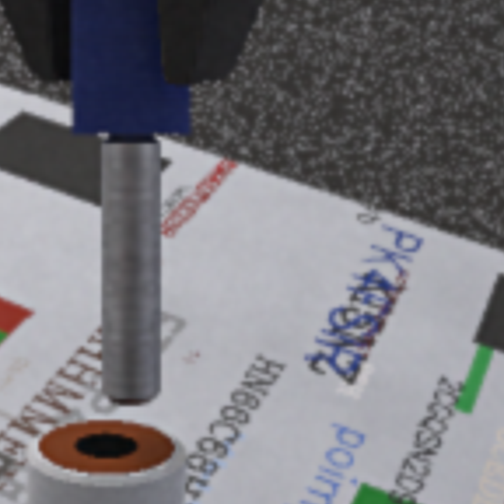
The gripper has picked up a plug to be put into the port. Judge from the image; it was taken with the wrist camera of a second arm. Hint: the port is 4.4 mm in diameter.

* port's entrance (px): (106,446)
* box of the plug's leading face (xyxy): [110, 396, 150, 405]
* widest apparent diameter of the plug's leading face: 41 px
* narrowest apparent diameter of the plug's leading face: 10 px
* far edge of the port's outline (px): (107,433)
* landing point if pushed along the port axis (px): (129,440)
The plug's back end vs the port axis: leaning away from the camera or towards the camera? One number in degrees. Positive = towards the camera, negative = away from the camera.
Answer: -8
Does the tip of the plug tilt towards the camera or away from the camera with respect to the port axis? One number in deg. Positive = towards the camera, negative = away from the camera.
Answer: 8
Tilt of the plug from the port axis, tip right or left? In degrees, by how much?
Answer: 1° right
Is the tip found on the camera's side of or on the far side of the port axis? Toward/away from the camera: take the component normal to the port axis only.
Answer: far side
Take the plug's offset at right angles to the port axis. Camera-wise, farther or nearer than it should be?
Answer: Farther
